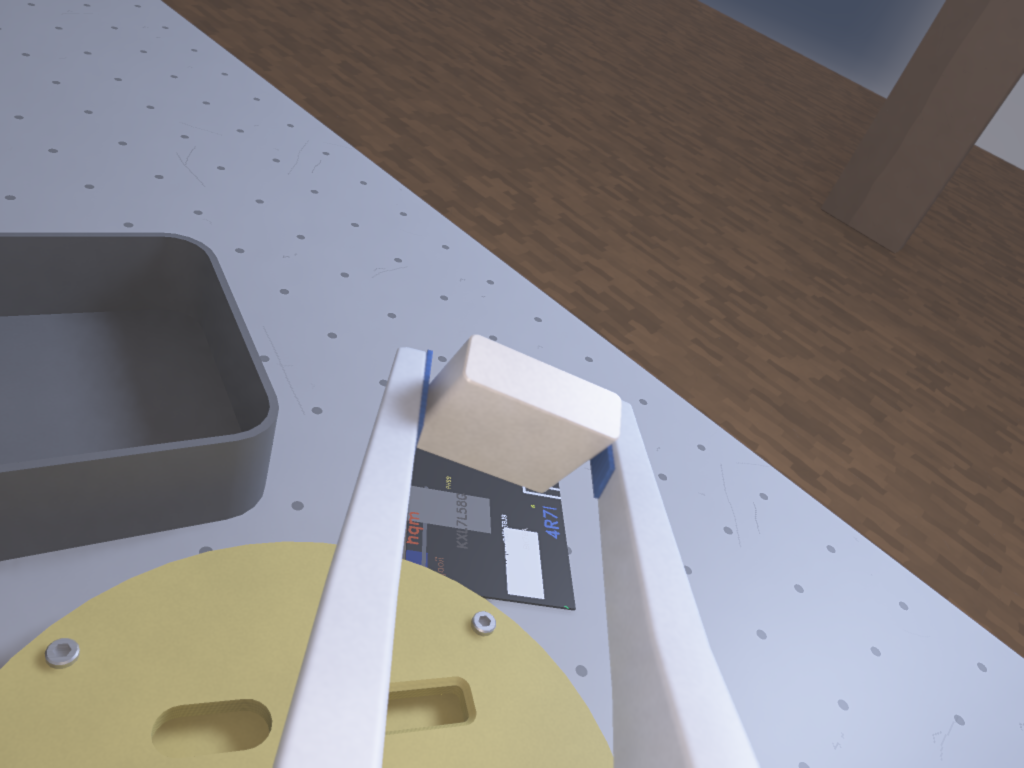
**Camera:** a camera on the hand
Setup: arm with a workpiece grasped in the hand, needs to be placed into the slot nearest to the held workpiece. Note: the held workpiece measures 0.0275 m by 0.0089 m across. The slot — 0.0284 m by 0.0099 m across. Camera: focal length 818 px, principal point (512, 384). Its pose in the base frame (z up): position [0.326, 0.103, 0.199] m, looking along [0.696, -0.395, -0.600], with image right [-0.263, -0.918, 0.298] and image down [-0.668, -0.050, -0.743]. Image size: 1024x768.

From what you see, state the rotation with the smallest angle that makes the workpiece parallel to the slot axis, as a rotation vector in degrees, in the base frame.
[-7, 20, 0]
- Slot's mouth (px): (412, 705)
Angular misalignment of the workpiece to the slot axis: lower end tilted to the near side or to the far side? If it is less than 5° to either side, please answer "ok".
Far side
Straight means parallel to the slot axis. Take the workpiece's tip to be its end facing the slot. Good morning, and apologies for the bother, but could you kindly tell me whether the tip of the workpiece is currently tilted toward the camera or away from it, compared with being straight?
Away
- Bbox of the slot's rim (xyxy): [352, 681, 471, 732]
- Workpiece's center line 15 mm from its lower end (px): (521, 410)
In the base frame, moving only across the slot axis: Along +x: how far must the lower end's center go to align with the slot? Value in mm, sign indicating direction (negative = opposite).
-0.2
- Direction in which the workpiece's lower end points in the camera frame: [-0.47, 0.46, 0.75]
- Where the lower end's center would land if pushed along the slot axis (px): (377, 708)
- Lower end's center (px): (480, 448)
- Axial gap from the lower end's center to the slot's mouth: 89.8 mm
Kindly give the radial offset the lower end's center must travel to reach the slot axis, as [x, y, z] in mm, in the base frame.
[-0.2, -8.8, 0.0]
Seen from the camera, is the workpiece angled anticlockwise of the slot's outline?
No
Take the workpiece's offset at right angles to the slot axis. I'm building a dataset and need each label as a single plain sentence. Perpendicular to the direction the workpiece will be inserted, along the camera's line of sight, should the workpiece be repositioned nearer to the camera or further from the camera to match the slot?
It should be repositioned further from the camera.
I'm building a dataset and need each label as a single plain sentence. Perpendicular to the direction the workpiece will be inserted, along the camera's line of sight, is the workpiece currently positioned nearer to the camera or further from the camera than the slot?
It is positioned nearer to the camera.
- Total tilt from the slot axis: 21°
